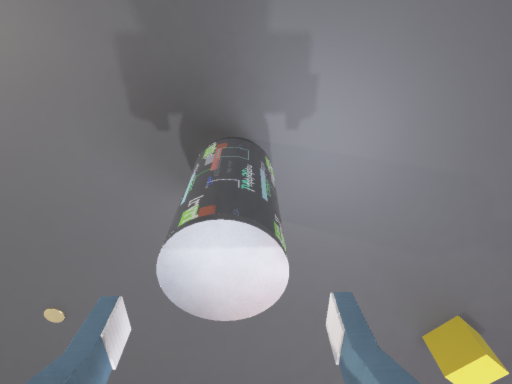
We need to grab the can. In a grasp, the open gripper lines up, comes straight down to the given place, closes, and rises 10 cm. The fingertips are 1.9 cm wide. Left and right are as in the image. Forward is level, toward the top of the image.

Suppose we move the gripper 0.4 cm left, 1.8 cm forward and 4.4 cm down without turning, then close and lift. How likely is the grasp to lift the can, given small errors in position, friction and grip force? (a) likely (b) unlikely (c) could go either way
c

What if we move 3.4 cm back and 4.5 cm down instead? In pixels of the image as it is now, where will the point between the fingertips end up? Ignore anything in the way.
(234, 290)

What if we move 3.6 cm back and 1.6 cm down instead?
(232, 335)

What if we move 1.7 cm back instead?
(229, 338)

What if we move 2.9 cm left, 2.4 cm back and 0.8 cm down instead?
(167, 335)

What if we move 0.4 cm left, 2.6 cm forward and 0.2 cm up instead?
(212, 264)

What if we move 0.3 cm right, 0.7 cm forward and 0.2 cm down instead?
(235, 295)
